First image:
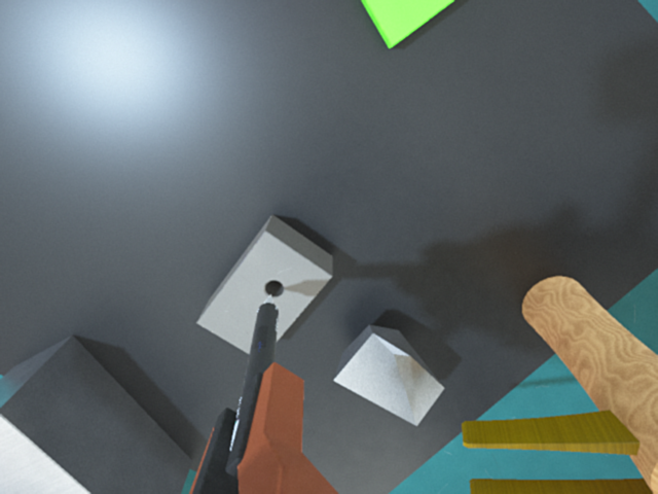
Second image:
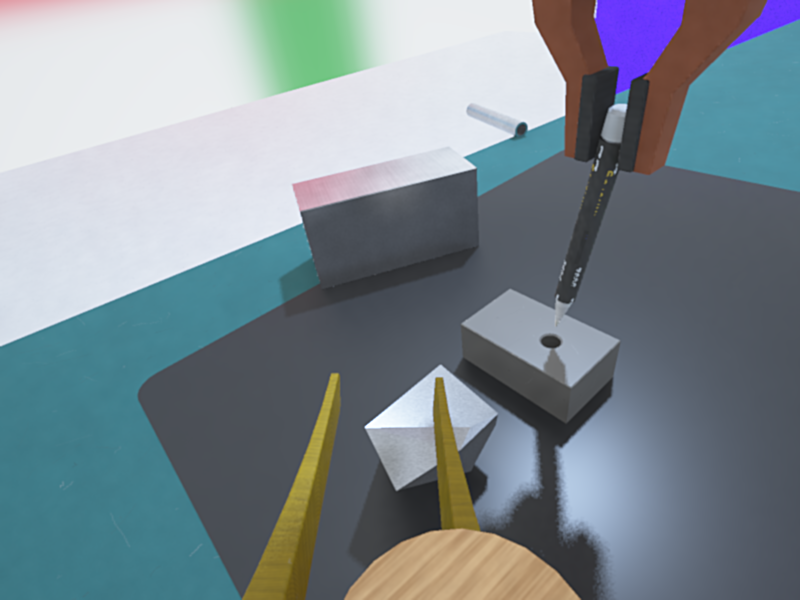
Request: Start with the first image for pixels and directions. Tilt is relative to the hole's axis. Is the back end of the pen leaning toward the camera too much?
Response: Yes
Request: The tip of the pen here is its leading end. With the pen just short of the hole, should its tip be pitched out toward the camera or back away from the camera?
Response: Out toward the camera
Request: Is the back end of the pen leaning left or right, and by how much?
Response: Right, 3°
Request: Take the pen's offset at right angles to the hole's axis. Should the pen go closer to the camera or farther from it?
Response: Farther
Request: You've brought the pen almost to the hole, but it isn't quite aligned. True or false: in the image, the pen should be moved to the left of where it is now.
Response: False
